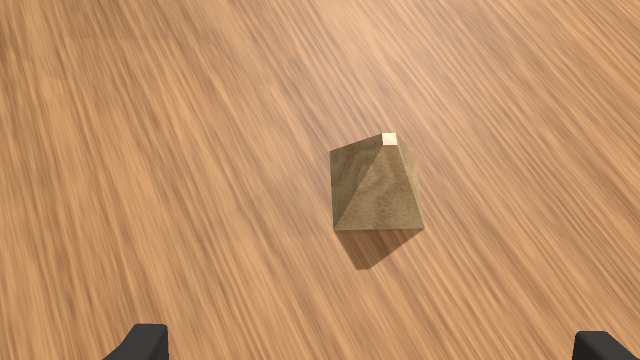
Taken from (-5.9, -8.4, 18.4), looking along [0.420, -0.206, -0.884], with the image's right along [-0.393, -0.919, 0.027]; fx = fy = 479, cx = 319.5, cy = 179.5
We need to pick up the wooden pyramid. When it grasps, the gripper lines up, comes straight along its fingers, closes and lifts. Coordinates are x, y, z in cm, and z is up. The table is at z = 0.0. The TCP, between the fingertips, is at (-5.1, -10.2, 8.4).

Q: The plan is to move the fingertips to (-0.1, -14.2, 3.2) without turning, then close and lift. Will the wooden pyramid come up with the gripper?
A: No.

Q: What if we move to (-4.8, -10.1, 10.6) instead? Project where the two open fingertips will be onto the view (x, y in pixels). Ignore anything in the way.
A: (128, 313) and (623, 322)

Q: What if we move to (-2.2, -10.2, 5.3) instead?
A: (171, 266) and (456, 271)

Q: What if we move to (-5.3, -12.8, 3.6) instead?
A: (300, 346) and (568, 350)

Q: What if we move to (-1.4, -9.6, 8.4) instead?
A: (100, 203) and (449, 210)

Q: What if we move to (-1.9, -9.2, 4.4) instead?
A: (144, 279) and (414, 284)
